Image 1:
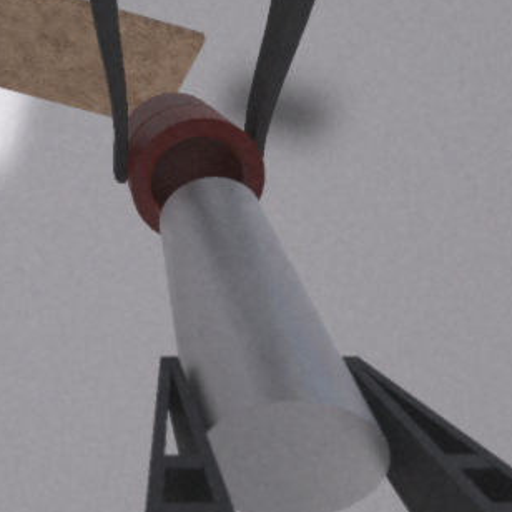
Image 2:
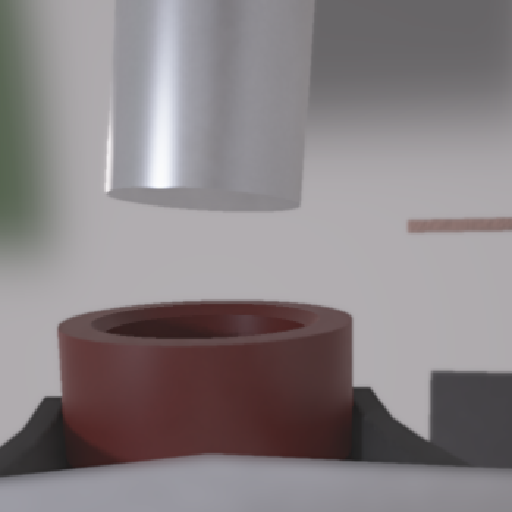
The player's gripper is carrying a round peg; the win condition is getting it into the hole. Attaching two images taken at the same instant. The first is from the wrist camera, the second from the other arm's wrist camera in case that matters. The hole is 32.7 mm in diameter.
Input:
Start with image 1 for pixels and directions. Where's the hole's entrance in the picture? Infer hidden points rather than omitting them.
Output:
(197, 183)
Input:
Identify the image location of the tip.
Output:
(210, 221)
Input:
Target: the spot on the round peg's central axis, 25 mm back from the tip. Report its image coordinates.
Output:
(226, 272)
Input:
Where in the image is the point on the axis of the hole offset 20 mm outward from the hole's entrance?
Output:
(214, 207)
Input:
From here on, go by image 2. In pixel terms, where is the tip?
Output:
(203, 200)
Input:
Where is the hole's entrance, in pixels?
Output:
(204, 318)
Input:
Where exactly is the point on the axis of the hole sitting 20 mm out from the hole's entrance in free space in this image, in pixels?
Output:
(201, 191)
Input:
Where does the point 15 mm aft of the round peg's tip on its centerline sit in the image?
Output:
(209, 106)
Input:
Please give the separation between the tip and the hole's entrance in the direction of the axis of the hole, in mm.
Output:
18.5
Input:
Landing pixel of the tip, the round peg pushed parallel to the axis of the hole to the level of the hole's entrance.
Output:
(206, 313)
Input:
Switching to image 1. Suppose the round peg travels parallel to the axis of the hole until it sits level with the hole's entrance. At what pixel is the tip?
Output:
(195, 198)
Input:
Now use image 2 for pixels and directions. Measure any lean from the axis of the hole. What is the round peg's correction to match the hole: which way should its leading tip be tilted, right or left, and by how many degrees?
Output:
Right, 5 degrees
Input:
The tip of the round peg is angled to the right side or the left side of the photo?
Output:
It is angled to the left side.
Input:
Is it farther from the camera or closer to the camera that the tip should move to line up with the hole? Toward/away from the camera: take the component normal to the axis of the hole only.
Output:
Closer
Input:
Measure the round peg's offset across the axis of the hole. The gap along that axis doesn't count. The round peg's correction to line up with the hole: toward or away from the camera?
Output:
Toward
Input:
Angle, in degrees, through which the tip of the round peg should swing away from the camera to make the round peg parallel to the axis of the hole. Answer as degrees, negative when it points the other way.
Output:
7
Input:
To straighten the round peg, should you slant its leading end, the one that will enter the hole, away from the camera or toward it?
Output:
away
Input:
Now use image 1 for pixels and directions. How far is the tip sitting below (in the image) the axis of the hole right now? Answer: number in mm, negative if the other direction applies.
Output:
5.7
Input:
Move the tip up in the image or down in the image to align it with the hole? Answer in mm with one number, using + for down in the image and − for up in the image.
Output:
-5.7
